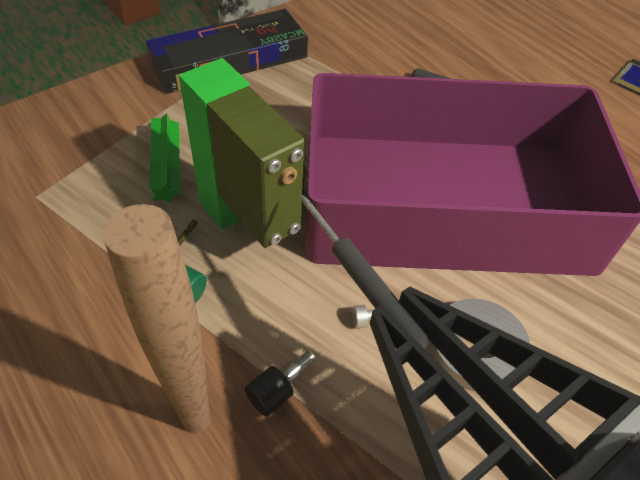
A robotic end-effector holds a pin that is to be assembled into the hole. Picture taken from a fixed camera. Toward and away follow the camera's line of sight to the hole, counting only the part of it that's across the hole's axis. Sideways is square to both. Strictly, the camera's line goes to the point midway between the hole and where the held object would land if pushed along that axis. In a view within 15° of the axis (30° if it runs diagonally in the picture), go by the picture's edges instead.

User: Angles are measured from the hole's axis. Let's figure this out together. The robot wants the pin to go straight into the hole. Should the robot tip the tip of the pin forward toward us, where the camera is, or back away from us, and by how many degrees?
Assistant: Forward toward us, 3 degrees.
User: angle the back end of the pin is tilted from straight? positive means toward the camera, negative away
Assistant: +3°
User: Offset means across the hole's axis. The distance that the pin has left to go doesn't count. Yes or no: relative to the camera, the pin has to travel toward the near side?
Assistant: Yes
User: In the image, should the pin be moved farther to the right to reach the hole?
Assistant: Yes
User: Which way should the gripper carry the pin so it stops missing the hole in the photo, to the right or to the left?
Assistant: It should carry it to the right.
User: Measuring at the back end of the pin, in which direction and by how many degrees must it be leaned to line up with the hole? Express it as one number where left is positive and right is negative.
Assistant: -5°
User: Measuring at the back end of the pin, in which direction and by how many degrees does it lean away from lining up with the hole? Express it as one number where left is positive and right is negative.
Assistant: +5°
